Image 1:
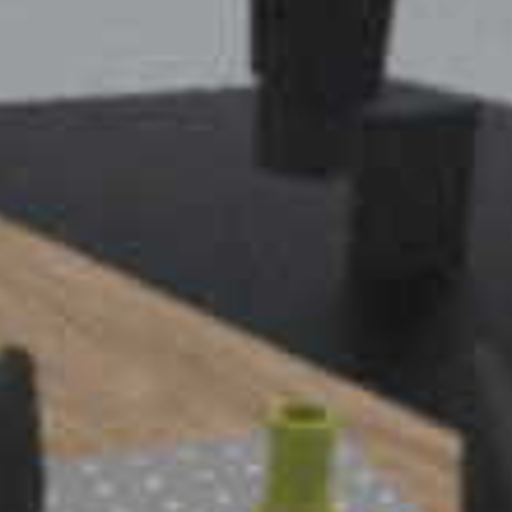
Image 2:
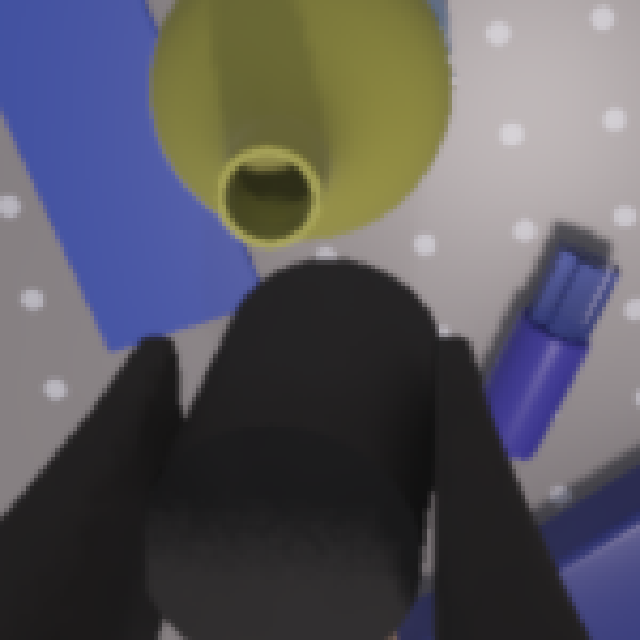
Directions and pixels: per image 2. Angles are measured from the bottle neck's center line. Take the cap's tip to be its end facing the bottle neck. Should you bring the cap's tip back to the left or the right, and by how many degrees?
The left, 3°
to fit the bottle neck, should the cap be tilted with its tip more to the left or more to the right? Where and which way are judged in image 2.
left
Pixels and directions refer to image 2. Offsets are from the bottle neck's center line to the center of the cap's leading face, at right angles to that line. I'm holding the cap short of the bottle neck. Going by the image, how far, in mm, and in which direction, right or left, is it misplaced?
8.4 mm, right
